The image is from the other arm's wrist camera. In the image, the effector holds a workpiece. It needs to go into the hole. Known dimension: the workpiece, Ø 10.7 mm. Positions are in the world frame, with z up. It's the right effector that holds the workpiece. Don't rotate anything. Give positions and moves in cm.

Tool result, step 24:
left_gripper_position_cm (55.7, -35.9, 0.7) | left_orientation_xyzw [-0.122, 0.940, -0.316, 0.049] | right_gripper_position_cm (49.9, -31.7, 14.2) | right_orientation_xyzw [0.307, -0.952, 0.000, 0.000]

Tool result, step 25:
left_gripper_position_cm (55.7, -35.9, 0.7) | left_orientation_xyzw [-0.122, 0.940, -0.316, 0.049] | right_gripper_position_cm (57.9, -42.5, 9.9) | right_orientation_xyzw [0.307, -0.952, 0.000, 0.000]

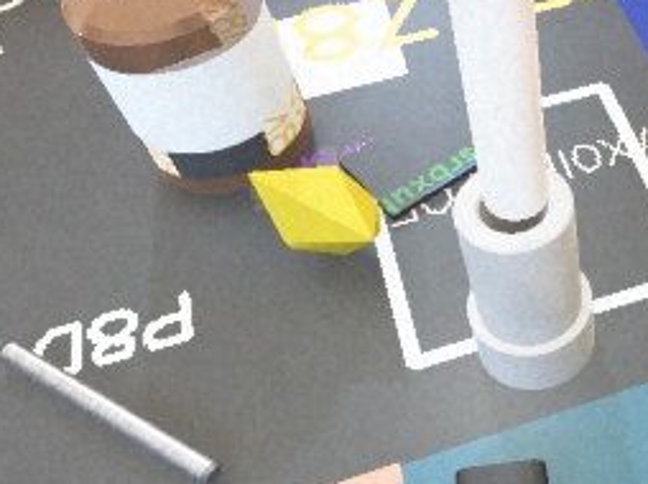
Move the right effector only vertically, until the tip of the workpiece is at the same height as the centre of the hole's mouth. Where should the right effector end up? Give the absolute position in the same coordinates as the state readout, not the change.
(57.9, -42.5, 9.4)
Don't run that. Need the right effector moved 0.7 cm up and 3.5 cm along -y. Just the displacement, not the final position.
(0.0, -3.5, 0.7)
